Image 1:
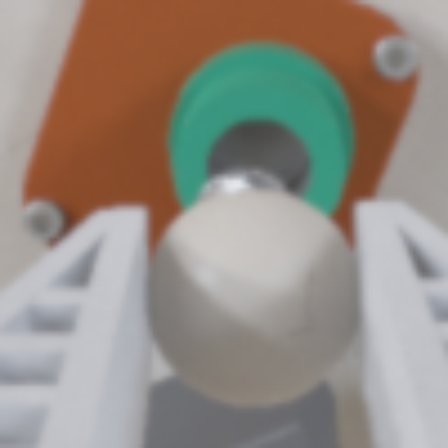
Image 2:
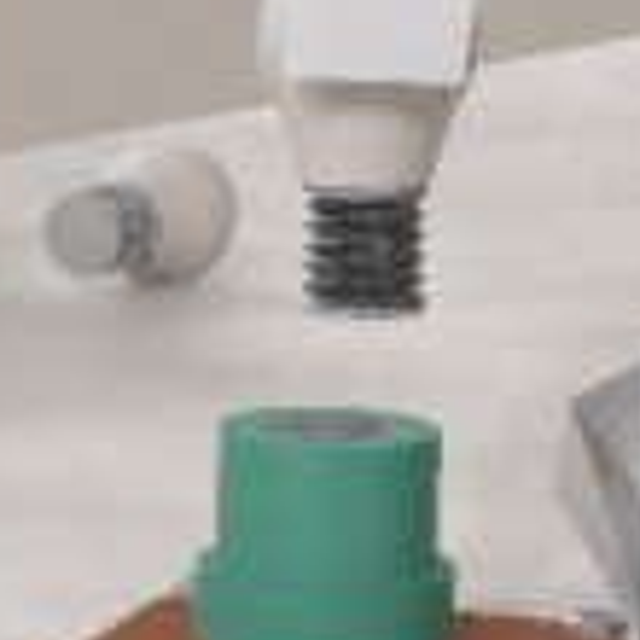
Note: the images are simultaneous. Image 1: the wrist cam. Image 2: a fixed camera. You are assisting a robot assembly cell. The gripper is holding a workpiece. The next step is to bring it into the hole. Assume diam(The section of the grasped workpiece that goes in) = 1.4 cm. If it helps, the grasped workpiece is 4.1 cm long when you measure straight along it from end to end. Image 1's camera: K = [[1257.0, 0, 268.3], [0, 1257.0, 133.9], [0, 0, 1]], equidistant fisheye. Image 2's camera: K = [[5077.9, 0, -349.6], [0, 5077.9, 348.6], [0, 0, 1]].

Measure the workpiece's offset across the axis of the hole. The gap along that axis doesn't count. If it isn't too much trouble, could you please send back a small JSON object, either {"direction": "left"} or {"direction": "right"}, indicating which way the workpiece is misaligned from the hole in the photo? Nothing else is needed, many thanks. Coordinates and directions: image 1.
{"direction": "left"}
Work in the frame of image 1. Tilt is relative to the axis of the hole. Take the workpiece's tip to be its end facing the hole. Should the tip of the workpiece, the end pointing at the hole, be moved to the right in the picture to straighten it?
Yes
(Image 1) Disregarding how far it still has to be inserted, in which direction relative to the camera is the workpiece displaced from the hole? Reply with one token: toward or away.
away
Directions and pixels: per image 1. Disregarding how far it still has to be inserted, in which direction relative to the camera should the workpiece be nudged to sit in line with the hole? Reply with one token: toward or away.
toward
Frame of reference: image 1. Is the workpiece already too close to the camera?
No
